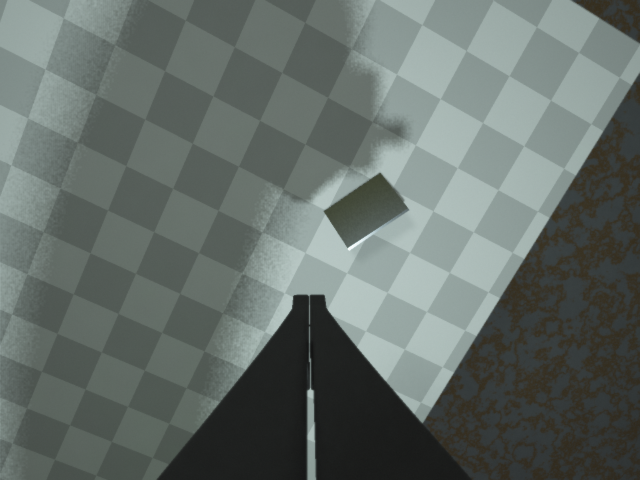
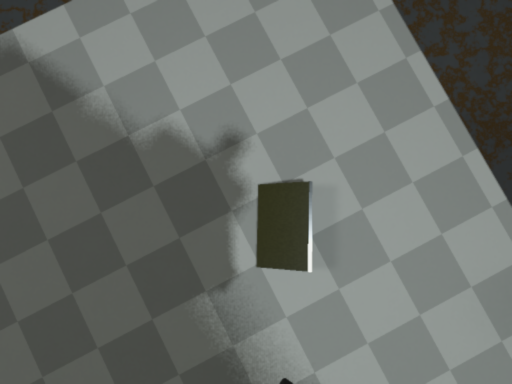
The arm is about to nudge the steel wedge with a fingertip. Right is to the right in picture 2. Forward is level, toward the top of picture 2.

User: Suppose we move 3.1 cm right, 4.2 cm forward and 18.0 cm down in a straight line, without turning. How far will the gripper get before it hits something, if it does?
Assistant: About 16.2 cm
